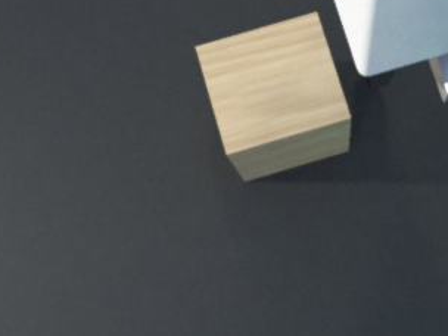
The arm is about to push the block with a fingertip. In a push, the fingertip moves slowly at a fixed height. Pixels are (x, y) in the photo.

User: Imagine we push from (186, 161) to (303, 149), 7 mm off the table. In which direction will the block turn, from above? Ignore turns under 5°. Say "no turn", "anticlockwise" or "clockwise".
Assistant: anticlockwise
